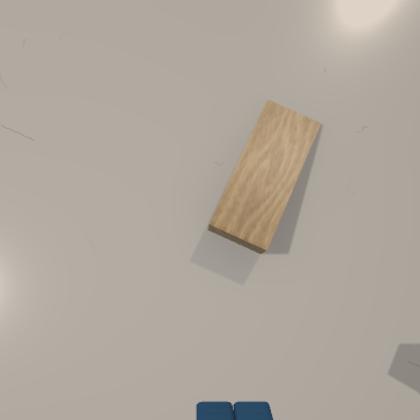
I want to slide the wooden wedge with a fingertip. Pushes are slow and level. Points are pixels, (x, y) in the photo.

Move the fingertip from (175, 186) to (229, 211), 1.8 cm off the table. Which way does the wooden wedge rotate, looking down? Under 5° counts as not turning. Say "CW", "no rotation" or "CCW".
CCW

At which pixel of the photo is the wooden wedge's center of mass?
(258, 191)
